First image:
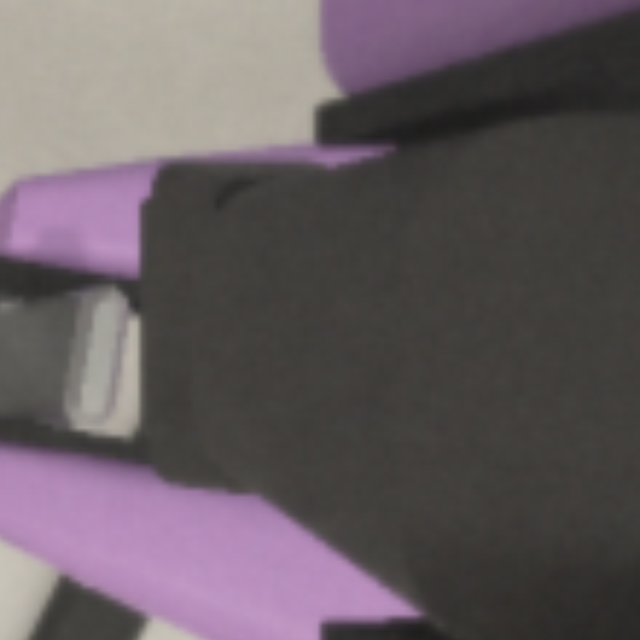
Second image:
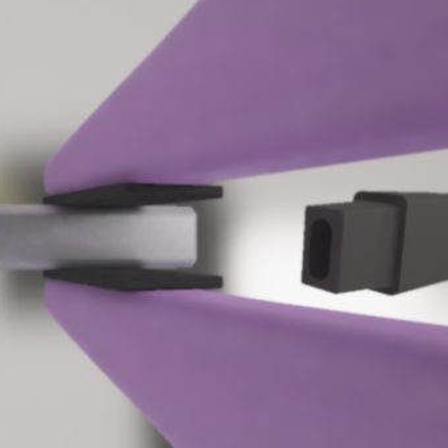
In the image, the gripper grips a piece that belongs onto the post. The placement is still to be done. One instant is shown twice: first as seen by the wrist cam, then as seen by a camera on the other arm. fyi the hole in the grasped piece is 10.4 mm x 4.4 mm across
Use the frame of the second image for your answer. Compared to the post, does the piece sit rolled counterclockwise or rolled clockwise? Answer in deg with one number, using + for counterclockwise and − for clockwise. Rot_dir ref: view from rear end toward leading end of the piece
10
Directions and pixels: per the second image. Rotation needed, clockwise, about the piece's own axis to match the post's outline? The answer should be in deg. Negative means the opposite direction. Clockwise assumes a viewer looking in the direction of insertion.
10
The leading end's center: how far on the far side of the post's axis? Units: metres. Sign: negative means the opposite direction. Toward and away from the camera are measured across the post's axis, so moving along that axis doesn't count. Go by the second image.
-0.0001
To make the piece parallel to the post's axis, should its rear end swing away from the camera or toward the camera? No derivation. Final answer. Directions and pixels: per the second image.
Toward
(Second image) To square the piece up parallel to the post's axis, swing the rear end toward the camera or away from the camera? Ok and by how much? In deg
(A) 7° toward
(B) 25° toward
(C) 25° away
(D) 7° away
A
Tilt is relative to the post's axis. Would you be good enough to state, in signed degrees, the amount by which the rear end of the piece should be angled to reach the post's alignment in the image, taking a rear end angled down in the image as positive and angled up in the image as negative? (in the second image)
+5°
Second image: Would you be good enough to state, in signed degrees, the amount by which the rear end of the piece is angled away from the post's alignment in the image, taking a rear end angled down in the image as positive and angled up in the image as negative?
-5°
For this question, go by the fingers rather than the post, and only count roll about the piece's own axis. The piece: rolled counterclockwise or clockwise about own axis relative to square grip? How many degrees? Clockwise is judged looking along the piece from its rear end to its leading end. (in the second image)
0°
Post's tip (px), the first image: (100, 357)
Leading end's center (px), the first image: (207, 316)
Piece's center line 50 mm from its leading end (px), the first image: (413, 358)
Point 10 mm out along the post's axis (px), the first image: (140, 354)
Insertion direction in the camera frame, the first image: [-0.30, 0.00, 0.95]
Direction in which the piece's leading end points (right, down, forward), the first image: [-0.17, -0.07, 0.98]
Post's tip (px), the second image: (193, 237)
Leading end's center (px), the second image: (319, 249)
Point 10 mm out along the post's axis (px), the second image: (250, 237)
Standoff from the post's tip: 0.0227 m
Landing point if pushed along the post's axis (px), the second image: (193, 250)
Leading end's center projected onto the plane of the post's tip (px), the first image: (107, 327)
